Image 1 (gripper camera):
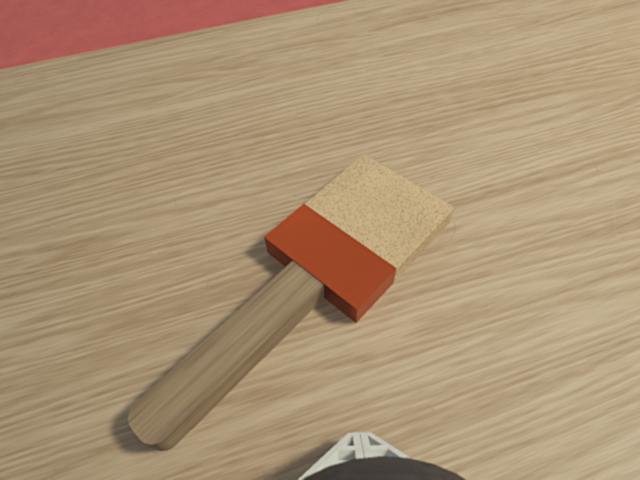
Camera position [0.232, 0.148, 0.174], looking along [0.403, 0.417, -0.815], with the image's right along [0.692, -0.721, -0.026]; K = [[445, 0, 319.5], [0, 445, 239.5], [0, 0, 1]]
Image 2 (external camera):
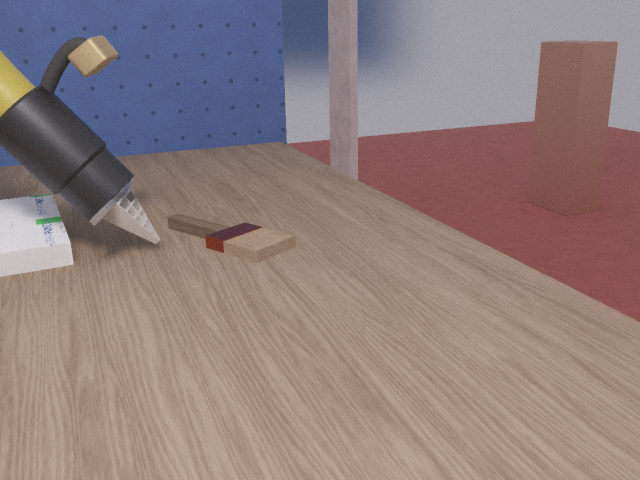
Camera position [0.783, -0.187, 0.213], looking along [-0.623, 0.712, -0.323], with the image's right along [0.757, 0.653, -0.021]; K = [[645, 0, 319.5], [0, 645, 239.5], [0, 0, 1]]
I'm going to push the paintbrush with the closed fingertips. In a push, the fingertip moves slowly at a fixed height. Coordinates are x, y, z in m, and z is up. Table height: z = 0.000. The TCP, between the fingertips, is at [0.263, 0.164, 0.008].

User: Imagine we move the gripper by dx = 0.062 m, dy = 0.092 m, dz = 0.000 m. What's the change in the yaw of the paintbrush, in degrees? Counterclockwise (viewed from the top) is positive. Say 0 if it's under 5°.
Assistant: -21

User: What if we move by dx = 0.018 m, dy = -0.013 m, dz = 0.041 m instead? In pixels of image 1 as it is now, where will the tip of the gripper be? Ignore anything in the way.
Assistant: [445, 390]

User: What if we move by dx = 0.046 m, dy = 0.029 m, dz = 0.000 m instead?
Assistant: [380, 300]

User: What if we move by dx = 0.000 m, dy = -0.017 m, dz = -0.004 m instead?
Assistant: [396, 477]

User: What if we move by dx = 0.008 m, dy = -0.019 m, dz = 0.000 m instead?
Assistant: [417, 460]
